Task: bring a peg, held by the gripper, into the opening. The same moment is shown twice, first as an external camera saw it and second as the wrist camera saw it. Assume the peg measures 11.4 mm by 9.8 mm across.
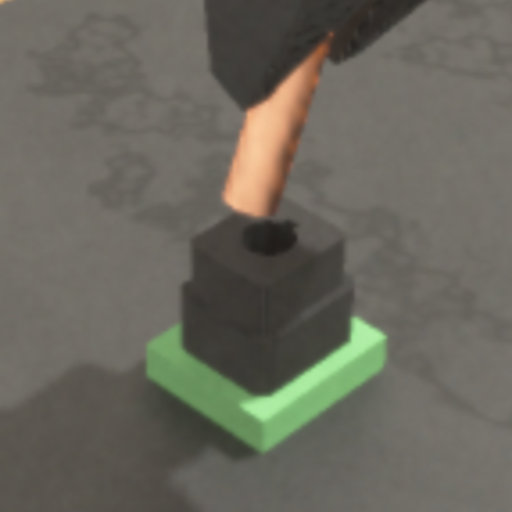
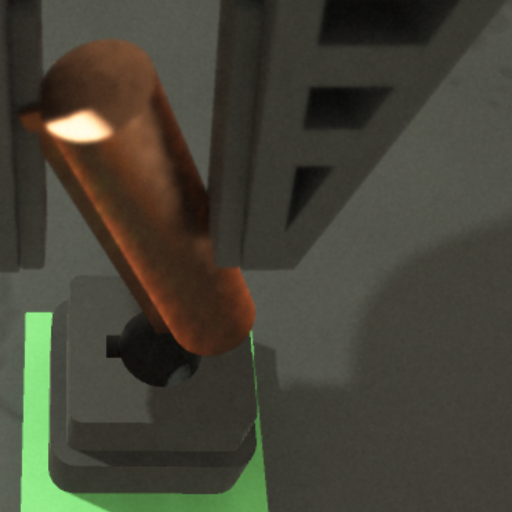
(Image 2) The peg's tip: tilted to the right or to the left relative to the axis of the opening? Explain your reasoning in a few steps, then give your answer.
Tip at [212, 315]
30 mm back along its center line: [140, 176]
If it were straight, that would be at [265, 175]
The difference has a component of 117.7 px to the left
At about 11.29 px/mm, that's 117.7 / 11.29 = 10.4 mm
Its upper end leans asin(10.4 / 30) = 20° that way, so its tip points to the right
So: Right

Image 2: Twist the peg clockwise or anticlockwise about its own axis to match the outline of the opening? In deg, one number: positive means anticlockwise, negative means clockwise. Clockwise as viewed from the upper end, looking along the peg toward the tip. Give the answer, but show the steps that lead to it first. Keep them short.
Across its tip, its midline runs from [163, 322] to [262, 308]
Matched to the opening, that would run from [163, 322] to [262, 308]
So it's rolled about 0°
So: 0

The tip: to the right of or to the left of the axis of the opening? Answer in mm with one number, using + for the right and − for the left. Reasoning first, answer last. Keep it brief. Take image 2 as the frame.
Tip at [212, 315], opening at [161, 347]
Gap along the axis ≈ 9.8 mm
Pushed straight in, it lands at [199, 348]
Its miss has a component of 36.9 px to the right
Scale that way ≈ 8.3 px/mm
Offset = 36.9 / 8.3 = 4.4 mm
So: 4.4
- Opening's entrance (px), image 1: [268, 237]
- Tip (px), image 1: [250, 203]
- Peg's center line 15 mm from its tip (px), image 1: [274, 124]
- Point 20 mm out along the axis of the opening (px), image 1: [270, 143]
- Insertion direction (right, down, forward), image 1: [-0.03, 0.72, 0.69]
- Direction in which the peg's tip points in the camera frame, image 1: [-0.30, 0.84, 0.46]
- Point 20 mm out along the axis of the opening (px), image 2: [182, 273]
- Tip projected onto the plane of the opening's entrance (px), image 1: [249, 248]
